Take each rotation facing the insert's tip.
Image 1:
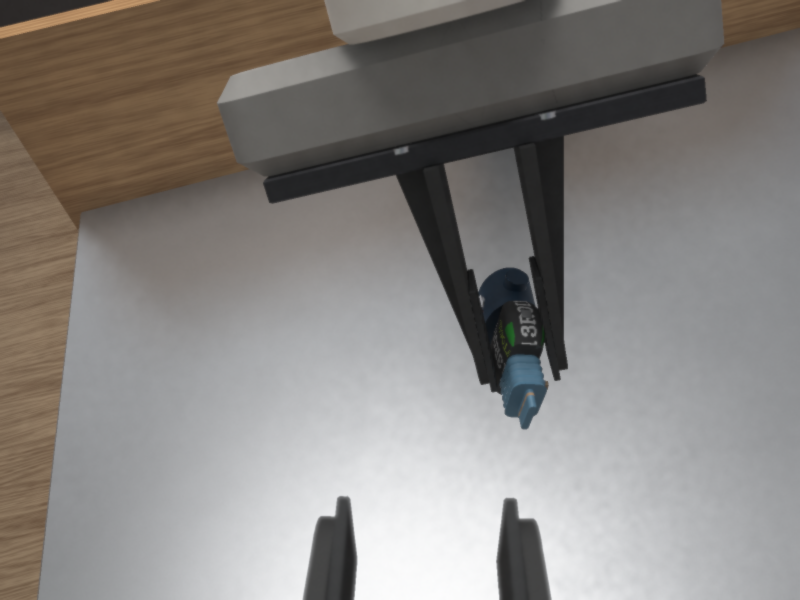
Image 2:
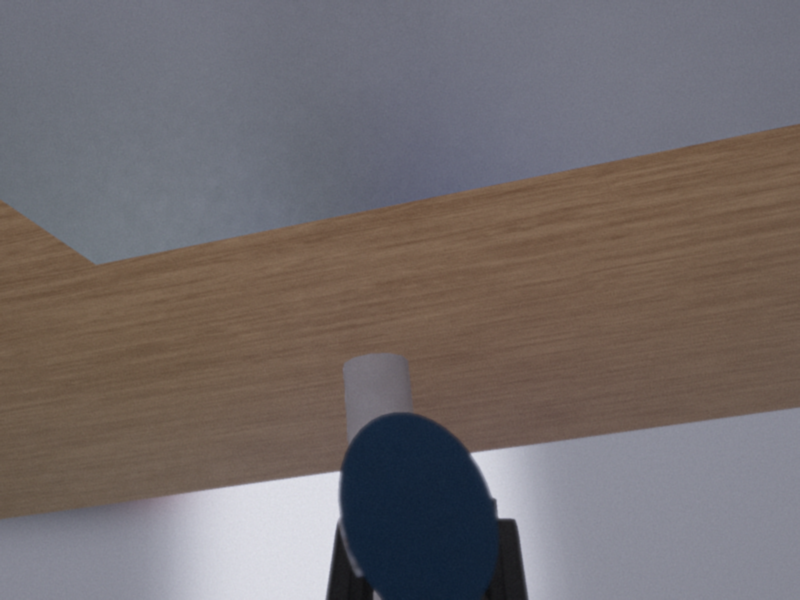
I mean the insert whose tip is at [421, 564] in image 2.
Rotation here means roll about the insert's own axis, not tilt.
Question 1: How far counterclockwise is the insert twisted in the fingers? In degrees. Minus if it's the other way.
-21.3

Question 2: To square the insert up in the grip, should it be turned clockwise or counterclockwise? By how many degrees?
21.3° counterclockwise

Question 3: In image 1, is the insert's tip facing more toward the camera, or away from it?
Toward
